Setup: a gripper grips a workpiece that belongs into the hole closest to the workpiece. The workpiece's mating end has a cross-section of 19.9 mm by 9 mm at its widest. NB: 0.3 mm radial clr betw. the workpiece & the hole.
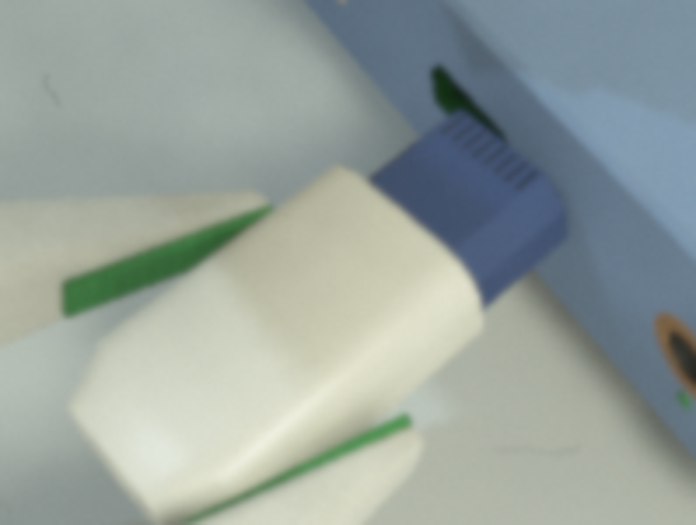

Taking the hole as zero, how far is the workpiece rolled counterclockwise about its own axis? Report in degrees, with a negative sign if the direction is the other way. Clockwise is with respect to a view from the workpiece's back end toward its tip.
-1
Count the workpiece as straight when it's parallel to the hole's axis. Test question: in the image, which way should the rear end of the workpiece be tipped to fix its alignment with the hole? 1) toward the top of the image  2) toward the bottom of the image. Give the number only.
1
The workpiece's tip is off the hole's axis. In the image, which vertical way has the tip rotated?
Up
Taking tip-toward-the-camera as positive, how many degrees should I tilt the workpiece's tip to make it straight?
5 degrees
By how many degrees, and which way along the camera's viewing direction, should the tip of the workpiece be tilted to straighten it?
5° toward the camera
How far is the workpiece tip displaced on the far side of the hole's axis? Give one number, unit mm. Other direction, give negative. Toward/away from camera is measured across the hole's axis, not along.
-10.8
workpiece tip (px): (506, 165)
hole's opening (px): (473, 123)
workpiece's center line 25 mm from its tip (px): (339, 299)
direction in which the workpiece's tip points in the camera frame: [0.72, -0.52, 0.46]
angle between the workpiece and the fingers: 17°
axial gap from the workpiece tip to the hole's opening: 2.5 mm
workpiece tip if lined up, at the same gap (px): (456, 132)
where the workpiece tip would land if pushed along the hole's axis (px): (524, 155)
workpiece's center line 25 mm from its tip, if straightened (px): (316, 269)
